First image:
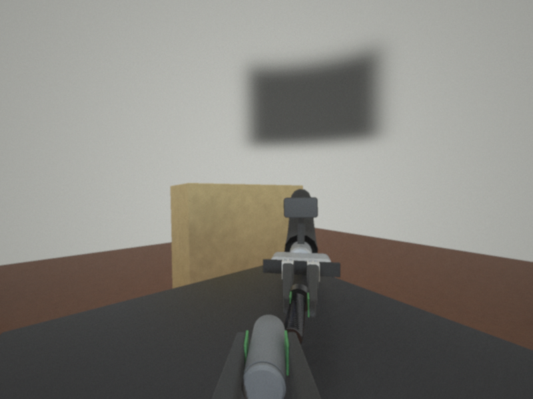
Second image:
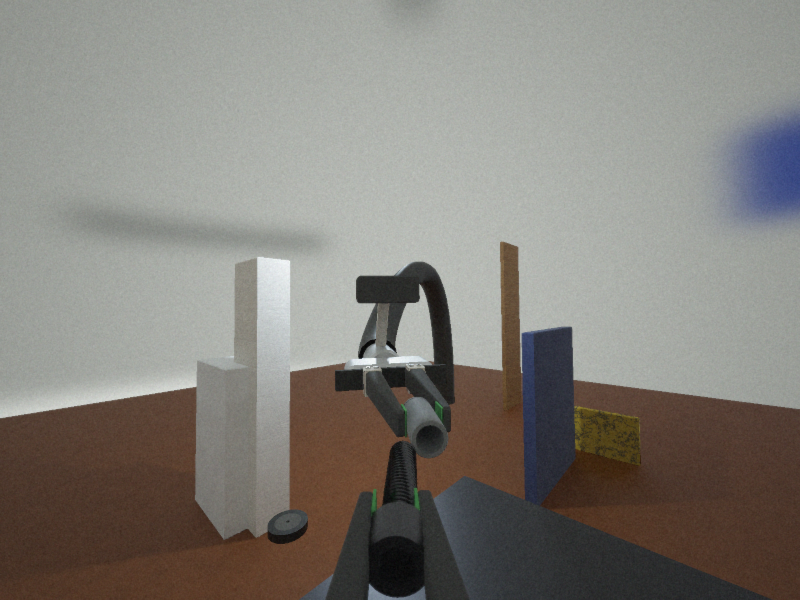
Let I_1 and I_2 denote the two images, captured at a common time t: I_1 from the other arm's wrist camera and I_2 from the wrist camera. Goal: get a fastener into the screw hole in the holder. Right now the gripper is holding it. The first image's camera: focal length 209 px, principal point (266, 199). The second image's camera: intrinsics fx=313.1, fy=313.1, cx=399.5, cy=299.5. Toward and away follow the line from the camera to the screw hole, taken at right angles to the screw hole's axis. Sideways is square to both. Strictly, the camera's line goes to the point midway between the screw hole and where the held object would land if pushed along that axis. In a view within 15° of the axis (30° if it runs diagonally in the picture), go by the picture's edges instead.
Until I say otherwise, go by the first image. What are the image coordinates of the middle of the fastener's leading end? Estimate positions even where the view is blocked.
(291, 338)
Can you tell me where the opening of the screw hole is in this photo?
(269, 329)
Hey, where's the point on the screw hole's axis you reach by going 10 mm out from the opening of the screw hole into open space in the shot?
(269, 321)
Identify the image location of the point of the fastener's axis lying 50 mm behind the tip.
(297, 306)
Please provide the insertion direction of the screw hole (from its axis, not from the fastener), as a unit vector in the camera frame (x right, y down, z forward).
[-0.08, 0.00, -1.00]
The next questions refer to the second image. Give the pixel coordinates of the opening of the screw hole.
(429, 439)
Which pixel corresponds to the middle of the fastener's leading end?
(402, 453)
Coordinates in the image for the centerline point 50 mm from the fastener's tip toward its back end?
(399, 512)
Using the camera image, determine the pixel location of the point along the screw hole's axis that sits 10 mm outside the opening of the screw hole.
(433, 447)
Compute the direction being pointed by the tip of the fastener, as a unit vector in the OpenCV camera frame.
[0.04, -0.02, 1.00]
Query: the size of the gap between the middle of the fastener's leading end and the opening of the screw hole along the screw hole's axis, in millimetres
1 mm
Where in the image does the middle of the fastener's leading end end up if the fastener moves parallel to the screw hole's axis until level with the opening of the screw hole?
(402, 452)
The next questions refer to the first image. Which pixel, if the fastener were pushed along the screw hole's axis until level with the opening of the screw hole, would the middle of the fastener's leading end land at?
(291, 339)
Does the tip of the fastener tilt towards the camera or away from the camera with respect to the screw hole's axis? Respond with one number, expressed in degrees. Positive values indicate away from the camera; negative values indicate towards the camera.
-1.2
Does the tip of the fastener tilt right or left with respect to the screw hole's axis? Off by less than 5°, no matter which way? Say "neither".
Left
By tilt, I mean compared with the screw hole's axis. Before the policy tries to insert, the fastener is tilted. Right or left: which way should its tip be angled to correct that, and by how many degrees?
Right, 9.0 degrees
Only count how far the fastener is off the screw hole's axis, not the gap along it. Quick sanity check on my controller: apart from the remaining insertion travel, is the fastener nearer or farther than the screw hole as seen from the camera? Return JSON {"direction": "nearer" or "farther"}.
{"direction": "farther"}
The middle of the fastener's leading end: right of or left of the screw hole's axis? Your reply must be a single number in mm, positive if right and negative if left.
+17
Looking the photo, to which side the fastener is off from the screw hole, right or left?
Right
